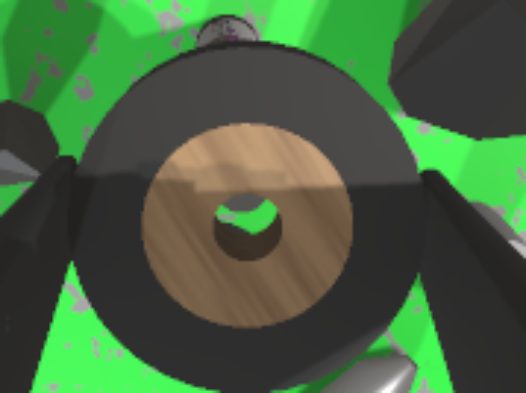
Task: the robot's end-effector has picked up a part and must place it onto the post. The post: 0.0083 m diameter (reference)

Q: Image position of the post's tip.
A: (242, 188)
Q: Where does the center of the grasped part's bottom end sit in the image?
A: (246, 203)
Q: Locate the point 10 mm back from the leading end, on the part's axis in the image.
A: (247, 219)
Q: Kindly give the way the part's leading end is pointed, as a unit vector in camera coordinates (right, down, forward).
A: [0.01, -0.12, 0.99]
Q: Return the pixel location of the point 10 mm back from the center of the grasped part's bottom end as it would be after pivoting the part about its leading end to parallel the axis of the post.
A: (249, 228)
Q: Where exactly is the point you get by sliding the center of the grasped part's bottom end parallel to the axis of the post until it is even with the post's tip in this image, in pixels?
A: (245, 195)
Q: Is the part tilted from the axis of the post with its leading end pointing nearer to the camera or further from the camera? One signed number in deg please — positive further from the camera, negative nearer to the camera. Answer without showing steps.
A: +8
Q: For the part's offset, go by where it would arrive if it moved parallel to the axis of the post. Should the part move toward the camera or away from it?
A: toward
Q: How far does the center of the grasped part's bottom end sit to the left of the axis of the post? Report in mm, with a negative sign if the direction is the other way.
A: -0.4
